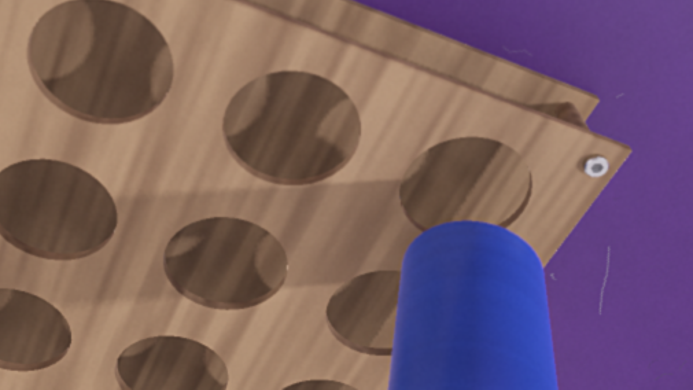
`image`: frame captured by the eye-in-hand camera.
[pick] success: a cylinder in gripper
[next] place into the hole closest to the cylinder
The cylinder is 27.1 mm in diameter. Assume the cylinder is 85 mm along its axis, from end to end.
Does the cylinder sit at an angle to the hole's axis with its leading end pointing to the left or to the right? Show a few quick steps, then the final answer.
Leading end at (471, 267)
20 mm back along its center line: (471, 352)
If it were straight, that would be at (493, 354)
The difference has a component of 20.7 px to the left
At about 5.84 px/mm, that's 20.7 / 5.84 = 3.5 mm
Its tail end leans asin(3.5 / 20) = 10° that way, so its leading end points to the right
=> Right

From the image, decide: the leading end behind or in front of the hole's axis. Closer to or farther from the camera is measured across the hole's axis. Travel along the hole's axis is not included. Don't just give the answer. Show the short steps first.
Leading end at (471, 267), hole at (465, 191)
Gap along the axis ≈ 11.8 mm
Pushed straight in, it lands at (461, 225)
Its miss has a component of 32.4 px away from the viewer
Scale that way ≈ 3.7 px/mm
Offset = 32.4 / 3.7 = 8.8 mm
=> Behind

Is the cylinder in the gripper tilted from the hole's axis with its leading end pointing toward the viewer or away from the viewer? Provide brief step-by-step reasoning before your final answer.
If it were straight, the cylinder would be seen about 46° from end-on
It's seen about 44° from end-on
Its tail end leans 46 - 44 = 2° toward the viewer, so its leading end points away from the viewer
=> Away
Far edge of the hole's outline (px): (478, 239)
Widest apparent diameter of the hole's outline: 134 px
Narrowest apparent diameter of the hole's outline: 103 px
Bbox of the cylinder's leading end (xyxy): [413, 221, 531, 310]
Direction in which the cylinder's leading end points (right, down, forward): [0.19, -0.43, 0.88]
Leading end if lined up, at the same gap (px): (476, 231)
